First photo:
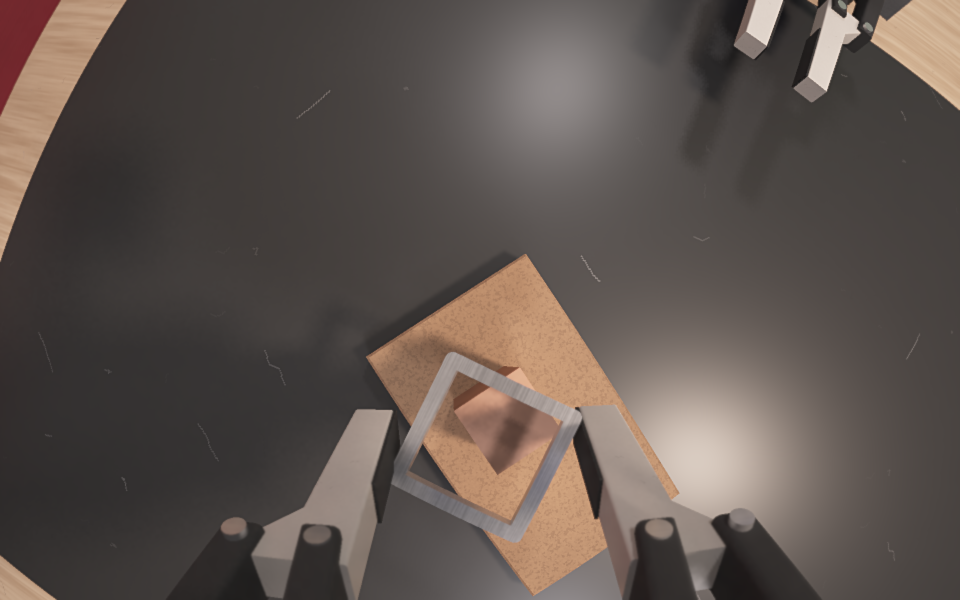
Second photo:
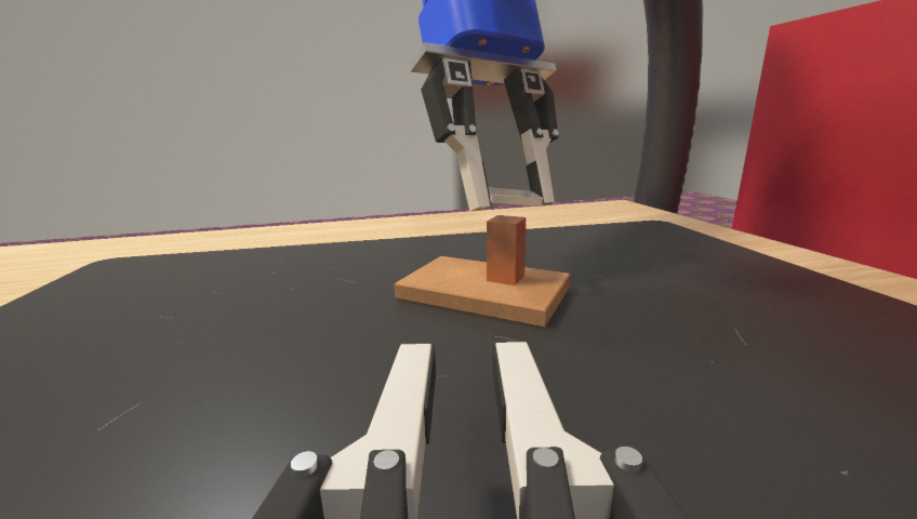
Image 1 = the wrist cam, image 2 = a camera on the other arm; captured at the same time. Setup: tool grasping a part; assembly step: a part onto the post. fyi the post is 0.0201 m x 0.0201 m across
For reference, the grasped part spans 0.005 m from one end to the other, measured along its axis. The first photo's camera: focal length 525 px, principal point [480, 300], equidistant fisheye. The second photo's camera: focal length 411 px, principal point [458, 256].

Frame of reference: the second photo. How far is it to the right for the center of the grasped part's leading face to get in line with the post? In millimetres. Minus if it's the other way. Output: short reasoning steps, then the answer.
Leading end at [511, 200], post at [506, 219]
Gap along the axis ≈ 10.9 mm
Pushed straight on, it lands at [510, 216]
Its miss has a component of 4.1 px to the right
Scale that way ≈ 1.53 px/mm
Offset = 4.1 / 1.53 = 2.7 mm
Answer: -2.7
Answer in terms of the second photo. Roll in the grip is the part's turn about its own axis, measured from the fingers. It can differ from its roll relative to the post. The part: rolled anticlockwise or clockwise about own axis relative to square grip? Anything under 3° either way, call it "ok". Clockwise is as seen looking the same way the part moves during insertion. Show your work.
Across its leading end, its midline runs from [485, 198] to [536, 202]
Square in the fingers, that would run from [490, 200] to [530, 200]
So it's rolled about 27° clockwise
Answer: clockwise
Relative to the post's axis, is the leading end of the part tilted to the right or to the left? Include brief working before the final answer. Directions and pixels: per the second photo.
Leading end at [511, 200]
10 mm back along its center line: [512, 185]
If it were straight, that would be at [511, 185]
The difference has a component of 1.6 px to the right
At about 1.55 px/mm, that's 1.6 / 1.55 = 1.0 mm
Its tail end leans asin(1.0 / 10) = 6° that way, so its leading end points to the left
Answer: left
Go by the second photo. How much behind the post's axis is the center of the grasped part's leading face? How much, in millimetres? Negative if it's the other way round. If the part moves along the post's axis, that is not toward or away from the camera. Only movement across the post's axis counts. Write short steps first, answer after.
Leading end at [511, 200], post at [506, 219]
Gap along the axis ≈ 10.9 mm
Pushed straight on, it lands at [510, 216]
Its miss has a component of 2.6 px away from the viewer
Scale that way ≈ 0.34 px/mm
Offset = 2.6 / 0.34 = 7.6 mm
Answer: 7.6
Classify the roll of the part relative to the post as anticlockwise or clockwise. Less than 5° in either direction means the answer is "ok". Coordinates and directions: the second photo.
anticlockwise
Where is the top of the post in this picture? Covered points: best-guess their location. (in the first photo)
[508, 421]
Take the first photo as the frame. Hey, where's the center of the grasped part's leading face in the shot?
[484, 446]
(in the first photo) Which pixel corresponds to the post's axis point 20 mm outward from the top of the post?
[518, 432]
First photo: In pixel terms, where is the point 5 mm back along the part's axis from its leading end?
[483, 449]
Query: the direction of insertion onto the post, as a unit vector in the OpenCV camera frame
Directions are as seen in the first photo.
[-0.05, 0.12, 0.99]
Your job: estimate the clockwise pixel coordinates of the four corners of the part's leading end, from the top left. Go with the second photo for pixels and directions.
[482, 194], [530, 197], [543, 207], [489, 203]
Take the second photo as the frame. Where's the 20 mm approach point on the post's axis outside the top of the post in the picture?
[507, 188]
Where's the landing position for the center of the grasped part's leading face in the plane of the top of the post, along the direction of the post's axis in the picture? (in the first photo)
[481, 439]
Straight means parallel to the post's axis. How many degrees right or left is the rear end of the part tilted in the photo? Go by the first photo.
6° left.
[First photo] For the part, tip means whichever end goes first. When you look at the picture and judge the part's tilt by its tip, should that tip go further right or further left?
The tip should go further left.
